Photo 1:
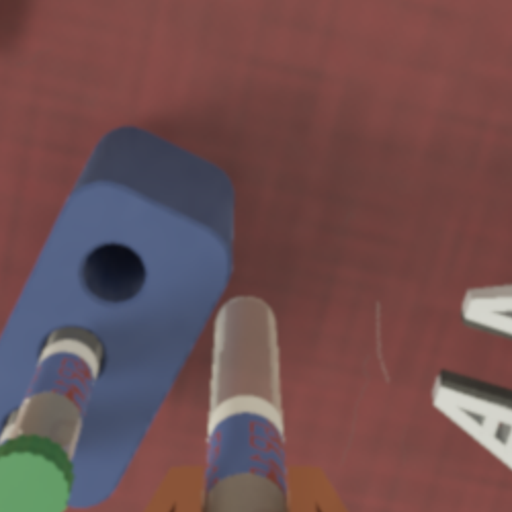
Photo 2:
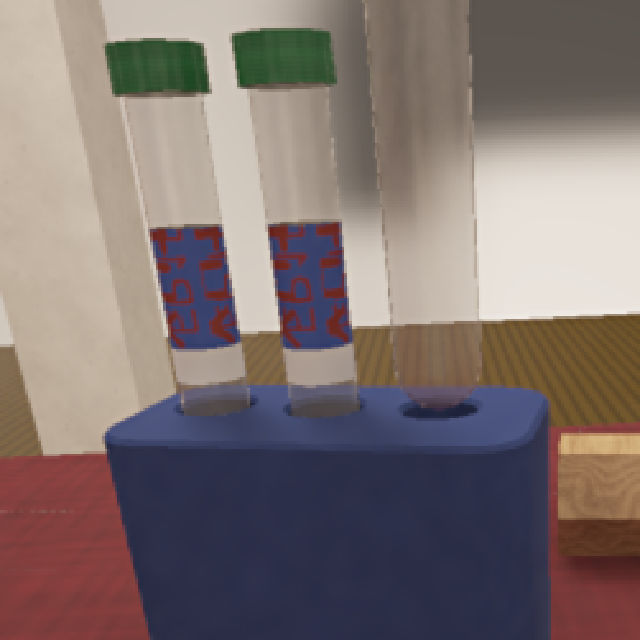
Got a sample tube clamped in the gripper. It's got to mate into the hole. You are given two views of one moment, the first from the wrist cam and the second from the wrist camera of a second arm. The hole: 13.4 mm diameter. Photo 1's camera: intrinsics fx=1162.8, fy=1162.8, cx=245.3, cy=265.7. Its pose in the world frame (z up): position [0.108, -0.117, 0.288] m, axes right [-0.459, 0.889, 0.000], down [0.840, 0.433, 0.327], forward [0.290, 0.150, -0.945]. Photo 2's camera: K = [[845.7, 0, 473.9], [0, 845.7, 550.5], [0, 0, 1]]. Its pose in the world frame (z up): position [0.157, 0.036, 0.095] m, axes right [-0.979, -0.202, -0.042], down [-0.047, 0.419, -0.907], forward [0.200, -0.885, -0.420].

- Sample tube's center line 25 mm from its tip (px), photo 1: (245, 364)
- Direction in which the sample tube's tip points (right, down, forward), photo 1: [0.00, -0.33, 0.95]
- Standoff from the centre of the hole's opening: 8 mm
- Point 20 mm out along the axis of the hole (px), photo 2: (433, 288)
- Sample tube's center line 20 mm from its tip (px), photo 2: (431, 256)
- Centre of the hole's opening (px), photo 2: (440, 407)
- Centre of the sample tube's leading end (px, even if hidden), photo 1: (245, 315)
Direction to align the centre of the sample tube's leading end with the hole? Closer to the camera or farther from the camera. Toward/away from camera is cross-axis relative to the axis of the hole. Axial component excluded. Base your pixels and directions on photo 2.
Farther
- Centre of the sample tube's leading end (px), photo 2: (440, 406)
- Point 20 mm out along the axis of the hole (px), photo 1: (103, 308)
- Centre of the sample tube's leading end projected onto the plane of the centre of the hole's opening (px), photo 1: (245, 302)
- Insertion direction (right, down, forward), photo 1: [0.00, -0.33, 0.95]
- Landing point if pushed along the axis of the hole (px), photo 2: (443, 459)
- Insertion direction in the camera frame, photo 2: [0.04, 0.91, 0.42]
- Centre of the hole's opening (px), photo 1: (114, 274)
